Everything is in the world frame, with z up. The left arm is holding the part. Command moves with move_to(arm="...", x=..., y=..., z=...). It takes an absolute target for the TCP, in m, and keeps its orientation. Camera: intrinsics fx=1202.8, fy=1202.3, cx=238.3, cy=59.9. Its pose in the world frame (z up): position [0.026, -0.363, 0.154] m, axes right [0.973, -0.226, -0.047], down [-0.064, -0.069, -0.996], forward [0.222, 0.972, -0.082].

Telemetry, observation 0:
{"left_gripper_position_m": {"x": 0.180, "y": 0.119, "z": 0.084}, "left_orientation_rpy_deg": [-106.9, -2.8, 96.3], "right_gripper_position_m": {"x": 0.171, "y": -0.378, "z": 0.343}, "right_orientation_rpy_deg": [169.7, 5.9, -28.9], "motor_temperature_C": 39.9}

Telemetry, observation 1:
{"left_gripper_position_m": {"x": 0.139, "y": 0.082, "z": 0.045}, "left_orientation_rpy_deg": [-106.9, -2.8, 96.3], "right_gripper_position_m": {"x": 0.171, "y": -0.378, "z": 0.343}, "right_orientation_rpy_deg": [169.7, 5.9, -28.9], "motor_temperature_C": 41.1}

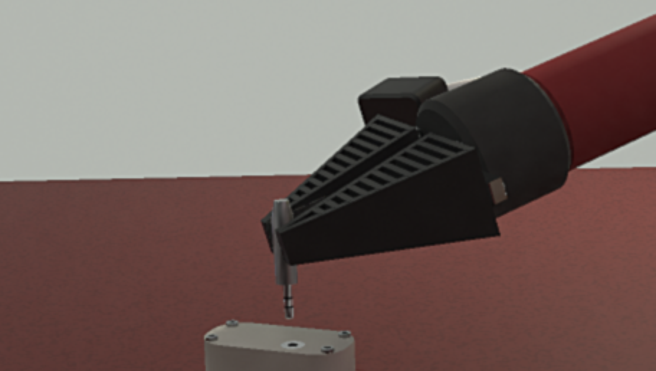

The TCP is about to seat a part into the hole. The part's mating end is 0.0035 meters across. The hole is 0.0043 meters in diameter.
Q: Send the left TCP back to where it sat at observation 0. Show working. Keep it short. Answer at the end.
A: Now at {"x": 0.139, "y": 0.082, "z": 0.045}
Move by {"x": 0.041, "y": 0.037, "z": 0.039}
x: 0.139 + 0.041 = 0.180
y: 0.082 + 0.037 = 0.119
z: 0.045 + 0.039 = 0.084
So: move_to(arm="left", x=0.180, y=0.119, z=0.084)
